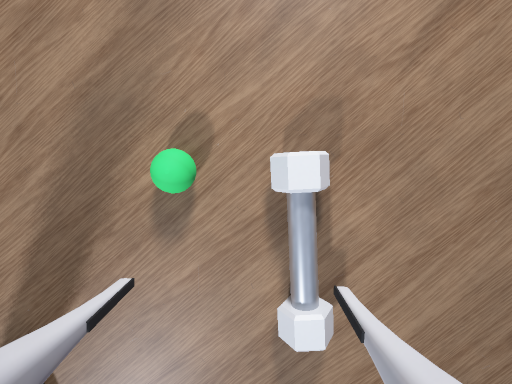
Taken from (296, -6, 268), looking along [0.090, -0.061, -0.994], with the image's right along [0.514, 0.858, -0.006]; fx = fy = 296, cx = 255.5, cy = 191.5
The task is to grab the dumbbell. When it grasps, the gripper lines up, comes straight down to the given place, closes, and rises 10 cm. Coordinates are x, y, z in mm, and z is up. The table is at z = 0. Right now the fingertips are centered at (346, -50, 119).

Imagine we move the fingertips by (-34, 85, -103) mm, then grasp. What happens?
A finger catches its edge, and pushes it aside.

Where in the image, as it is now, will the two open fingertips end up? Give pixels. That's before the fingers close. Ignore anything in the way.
(246, 148) and (370, 153)

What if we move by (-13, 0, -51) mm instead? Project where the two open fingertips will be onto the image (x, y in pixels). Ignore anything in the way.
(155, 236) and (305, 242)

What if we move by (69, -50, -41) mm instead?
(154, 375) and (304, 381)
